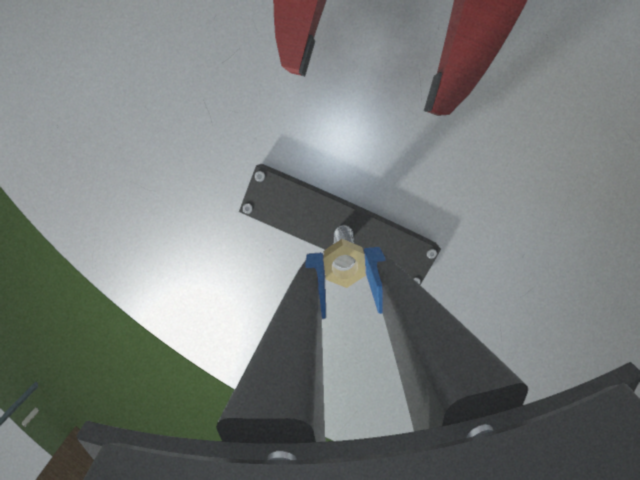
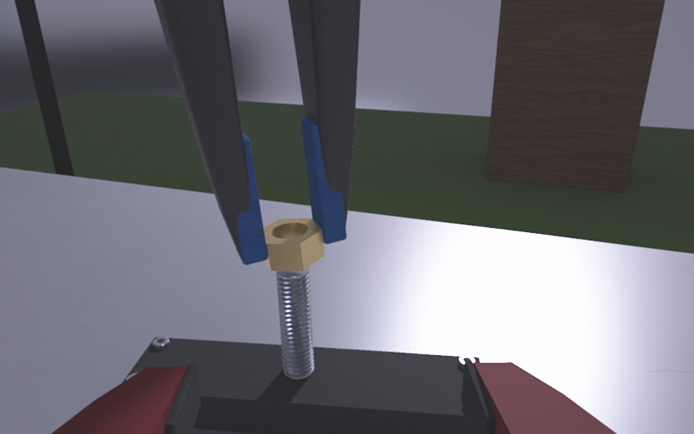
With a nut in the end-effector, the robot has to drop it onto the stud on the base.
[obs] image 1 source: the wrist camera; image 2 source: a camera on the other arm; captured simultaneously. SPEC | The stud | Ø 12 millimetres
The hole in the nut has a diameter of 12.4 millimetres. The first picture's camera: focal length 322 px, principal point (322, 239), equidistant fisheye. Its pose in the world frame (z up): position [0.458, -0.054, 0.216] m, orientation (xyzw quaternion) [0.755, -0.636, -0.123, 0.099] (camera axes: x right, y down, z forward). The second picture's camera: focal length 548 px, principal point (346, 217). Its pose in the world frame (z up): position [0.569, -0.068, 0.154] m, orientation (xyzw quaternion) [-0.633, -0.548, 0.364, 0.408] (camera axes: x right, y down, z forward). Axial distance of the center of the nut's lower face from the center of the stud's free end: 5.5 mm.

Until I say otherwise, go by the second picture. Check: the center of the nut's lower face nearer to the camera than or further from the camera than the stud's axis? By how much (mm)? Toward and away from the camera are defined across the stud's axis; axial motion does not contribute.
1.6 mm nearer
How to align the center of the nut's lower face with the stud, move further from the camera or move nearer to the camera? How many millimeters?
1.6 mm further
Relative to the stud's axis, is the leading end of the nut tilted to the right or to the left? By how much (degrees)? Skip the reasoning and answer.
3.9° right
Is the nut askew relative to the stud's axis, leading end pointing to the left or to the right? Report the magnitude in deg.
3.9° right
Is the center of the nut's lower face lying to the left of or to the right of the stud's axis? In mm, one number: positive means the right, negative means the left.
+0.5
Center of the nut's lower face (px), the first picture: (343, 259)
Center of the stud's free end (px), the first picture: (343, 258)
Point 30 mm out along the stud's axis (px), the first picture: (343, 283)
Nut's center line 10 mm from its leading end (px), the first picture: (344, 267)
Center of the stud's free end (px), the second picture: (292, 268)
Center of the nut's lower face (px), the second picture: (293, 256)
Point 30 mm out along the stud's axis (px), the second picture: (287, 188)
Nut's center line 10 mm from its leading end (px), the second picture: (289, 230)
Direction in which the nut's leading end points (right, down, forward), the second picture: [0.08, 0.91, 0.41]
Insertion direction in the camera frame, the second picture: [0.01, 0.92, 0.40]
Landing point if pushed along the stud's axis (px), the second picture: (294, 271)
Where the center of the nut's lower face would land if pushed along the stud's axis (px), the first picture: (343, 255)
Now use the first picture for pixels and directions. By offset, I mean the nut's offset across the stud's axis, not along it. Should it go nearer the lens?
No
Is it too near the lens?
Yes
